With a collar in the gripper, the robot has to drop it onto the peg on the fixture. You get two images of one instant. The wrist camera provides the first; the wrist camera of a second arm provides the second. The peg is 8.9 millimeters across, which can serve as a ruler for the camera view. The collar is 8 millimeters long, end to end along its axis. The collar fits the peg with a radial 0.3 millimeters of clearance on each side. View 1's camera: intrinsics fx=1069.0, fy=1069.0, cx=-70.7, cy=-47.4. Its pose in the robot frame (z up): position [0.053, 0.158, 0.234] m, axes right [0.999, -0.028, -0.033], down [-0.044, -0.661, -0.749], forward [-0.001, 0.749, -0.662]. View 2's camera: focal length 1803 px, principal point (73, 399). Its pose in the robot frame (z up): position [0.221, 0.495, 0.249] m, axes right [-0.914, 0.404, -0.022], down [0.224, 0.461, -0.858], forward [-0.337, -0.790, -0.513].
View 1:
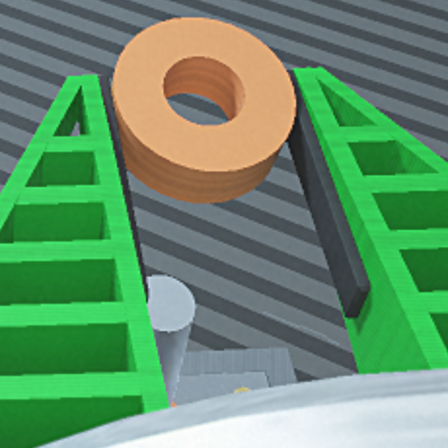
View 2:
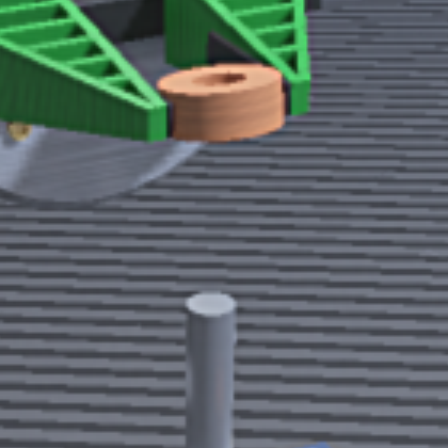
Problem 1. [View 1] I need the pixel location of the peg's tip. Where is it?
(163, 302)
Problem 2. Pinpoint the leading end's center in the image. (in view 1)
(191, 125)
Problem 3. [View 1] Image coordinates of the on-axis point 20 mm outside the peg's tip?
(180, 220)
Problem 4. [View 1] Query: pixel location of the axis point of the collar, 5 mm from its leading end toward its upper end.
(198, 104)
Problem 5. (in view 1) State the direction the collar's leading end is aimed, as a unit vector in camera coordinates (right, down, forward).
[0.02, 0.63, 0.78]
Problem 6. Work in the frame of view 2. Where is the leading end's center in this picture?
(222, 127)
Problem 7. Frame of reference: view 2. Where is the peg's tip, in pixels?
(210, 303)
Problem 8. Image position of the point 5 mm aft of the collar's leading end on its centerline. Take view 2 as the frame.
(220, 98)
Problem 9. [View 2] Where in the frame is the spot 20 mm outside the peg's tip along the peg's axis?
(212, 202)
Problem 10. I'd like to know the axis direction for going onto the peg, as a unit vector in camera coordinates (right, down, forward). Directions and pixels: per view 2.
[0.02, 0.86, 0.51]
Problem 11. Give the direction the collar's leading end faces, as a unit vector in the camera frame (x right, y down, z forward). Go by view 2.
[0.10, 0.92, 0.37]
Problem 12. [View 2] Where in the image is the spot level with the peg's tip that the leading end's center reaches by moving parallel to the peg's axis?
(218, 310)
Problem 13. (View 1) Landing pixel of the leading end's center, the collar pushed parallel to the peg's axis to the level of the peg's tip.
(160, 283)
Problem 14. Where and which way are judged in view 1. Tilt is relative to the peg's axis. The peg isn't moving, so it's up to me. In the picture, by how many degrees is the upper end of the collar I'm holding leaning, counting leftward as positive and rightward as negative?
-4°
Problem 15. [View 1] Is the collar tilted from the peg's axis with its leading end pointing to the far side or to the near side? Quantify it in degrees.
9 degrees to the far side
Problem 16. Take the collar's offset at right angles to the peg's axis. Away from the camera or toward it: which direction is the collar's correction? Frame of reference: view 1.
Toward the camera.
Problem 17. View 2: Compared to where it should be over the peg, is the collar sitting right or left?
right
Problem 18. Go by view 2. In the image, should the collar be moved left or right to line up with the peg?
Left
